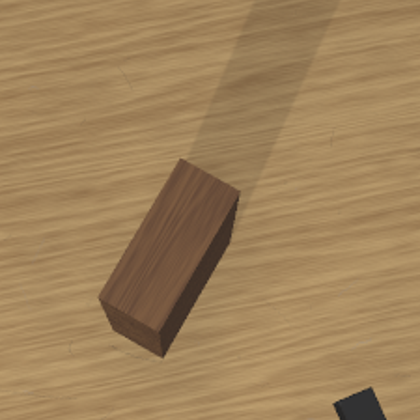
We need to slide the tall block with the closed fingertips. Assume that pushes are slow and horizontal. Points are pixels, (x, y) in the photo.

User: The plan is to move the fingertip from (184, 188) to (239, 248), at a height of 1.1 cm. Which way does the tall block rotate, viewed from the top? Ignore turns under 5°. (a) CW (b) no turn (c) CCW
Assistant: a
